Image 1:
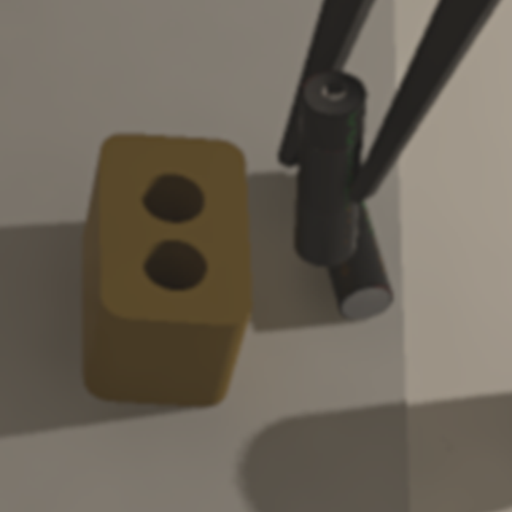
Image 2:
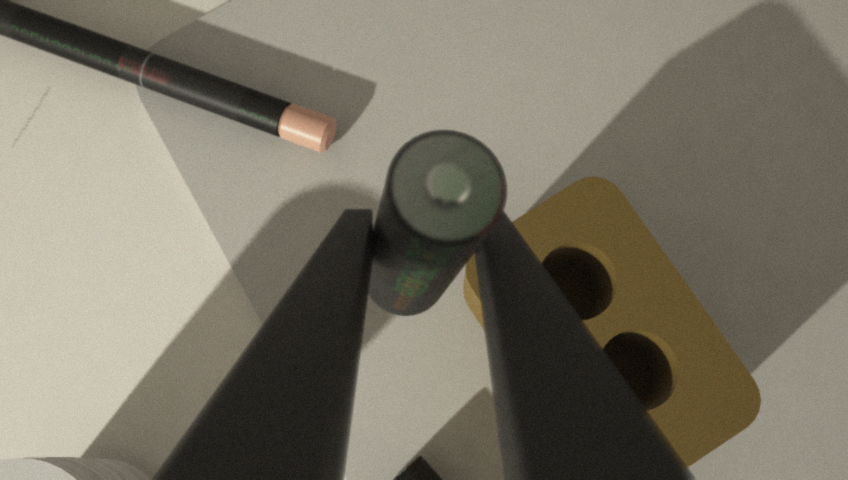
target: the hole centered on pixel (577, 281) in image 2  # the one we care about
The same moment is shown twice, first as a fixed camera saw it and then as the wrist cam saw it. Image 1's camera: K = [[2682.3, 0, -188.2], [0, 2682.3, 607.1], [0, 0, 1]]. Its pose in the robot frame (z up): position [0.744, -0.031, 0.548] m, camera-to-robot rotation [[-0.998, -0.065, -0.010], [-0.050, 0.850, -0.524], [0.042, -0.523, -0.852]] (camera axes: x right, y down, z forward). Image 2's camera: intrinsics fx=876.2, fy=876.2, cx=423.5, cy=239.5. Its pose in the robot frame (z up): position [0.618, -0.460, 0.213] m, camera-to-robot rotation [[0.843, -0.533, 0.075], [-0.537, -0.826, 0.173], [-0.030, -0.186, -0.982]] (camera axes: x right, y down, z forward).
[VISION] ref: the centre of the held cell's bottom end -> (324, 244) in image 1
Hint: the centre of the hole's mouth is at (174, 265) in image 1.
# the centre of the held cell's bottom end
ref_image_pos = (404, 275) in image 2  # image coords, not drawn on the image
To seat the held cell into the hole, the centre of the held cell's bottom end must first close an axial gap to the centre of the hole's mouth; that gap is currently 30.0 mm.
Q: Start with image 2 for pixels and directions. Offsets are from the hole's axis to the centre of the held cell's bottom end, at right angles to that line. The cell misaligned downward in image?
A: Yes
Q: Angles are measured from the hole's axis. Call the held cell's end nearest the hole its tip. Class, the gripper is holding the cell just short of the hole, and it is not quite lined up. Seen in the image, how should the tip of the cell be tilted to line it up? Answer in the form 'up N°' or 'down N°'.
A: up 4°
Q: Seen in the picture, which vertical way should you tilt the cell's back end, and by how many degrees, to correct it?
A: Down, 4°
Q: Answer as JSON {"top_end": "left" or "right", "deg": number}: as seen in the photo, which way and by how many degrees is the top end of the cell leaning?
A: {"top_end": "right", "deg": 9}
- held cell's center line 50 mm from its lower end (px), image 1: (334, 93)
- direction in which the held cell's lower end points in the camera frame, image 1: [0.12, 0.55, 0.83]
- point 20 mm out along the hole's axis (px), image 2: (592, 265)
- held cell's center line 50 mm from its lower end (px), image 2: (447, 186)
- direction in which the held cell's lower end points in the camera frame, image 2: [-0.12, 0.24, 0.96]
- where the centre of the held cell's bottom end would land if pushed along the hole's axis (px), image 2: (412, 296)
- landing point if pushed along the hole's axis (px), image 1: (299, 323)
